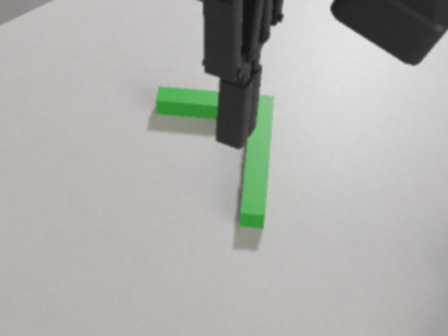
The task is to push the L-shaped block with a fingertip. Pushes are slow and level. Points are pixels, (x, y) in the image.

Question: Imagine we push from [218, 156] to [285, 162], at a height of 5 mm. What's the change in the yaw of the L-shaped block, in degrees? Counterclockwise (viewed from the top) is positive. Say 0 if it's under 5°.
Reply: 19
